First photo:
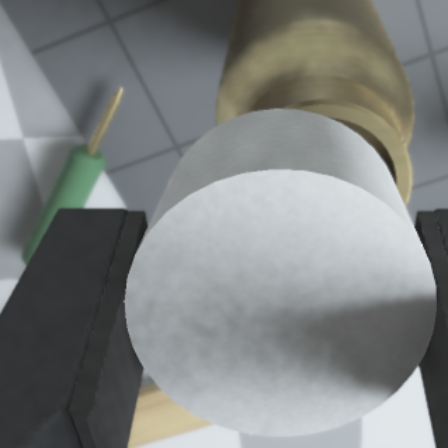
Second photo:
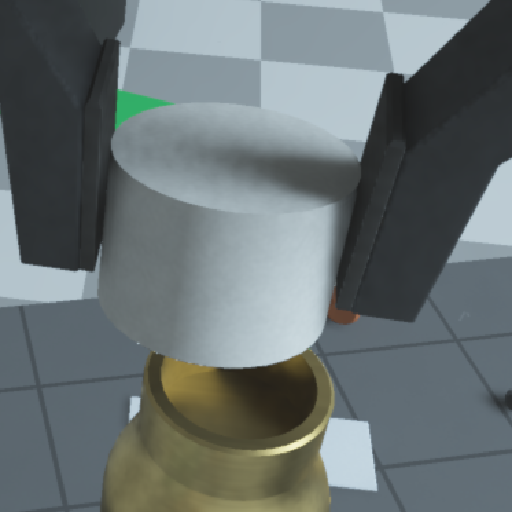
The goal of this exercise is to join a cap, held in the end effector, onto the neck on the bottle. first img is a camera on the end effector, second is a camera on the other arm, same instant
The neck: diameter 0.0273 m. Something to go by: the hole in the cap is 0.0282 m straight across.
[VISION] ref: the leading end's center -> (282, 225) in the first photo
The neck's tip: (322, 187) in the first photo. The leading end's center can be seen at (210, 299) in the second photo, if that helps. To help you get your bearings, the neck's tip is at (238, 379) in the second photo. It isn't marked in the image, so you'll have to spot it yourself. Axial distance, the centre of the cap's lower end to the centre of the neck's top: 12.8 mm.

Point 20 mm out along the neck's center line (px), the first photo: (330, 267)
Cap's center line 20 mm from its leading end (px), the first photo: (282, 306)
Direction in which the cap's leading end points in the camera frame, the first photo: [-0.04, -0.43, 0.90]
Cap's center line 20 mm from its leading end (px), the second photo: (232, 167)
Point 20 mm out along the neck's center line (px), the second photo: (261, 273)
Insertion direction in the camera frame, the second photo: [-0.02, 0.74, 0.68]
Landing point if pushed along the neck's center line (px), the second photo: (198, 365)
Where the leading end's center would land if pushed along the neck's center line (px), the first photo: (282, 178)
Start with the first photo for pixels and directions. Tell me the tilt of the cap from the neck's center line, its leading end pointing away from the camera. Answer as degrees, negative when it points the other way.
8
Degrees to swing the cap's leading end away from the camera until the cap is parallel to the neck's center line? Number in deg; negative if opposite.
-8
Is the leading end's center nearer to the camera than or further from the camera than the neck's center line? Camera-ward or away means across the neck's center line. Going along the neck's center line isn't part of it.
Nearer
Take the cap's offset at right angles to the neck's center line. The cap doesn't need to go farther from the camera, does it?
Yes, it does.
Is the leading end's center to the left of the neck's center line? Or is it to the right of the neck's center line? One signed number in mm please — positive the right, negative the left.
-6
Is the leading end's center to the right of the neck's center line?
No
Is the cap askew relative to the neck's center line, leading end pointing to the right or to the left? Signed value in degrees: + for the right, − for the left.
0
